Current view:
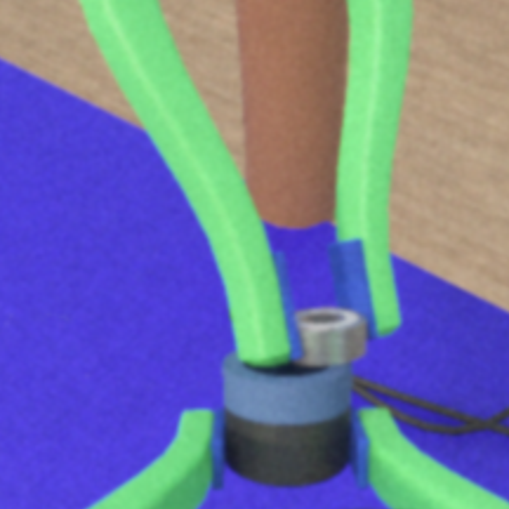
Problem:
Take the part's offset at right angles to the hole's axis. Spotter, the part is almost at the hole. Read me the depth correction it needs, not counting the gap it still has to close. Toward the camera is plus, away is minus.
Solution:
+5.4 mm

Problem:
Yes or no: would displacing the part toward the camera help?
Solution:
Yes

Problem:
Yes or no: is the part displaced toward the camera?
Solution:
No

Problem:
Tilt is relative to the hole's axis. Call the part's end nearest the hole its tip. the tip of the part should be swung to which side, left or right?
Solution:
left

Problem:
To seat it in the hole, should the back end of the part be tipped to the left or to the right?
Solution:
right

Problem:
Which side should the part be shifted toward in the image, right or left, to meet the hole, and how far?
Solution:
Left, 8.2 mm

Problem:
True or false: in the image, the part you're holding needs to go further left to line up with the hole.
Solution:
True

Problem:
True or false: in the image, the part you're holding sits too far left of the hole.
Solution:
False
